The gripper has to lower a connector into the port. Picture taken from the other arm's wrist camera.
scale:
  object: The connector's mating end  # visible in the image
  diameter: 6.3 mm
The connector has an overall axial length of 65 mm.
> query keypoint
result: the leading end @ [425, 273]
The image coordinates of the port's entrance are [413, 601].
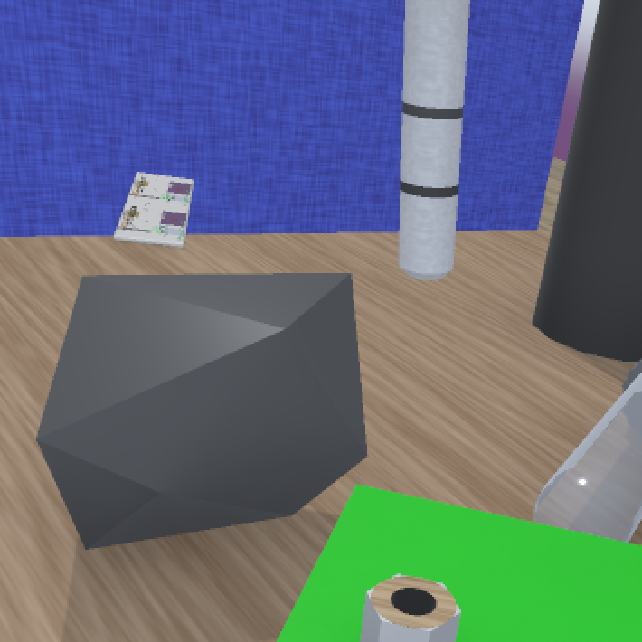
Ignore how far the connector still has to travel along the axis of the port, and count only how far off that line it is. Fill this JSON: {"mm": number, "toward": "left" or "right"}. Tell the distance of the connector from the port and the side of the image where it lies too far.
{"mm": 4.9, "toward": "left"}
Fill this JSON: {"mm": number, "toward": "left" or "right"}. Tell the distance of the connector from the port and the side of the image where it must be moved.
{"mm": 4.9, "toward": "right"}
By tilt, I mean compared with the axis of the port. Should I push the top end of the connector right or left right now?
Right
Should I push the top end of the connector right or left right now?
Right
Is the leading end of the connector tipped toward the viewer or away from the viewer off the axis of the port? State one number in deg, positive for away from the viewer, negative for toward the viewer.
1
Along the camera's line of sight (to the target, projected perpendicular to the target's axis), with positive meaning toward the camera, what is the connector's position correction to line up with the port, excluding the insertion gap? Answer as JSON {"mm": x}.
{"mm": -1.4}
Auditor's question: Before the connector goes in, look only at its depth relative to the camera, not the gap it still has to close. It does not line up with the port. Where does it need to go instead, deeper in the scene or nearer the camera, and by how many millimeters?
Deeper in the scene, 1.4 mm
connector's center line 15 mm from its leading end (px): [431, 129]
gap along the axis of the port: 47.8 mm
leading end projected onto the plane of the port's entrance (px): [380, 602]
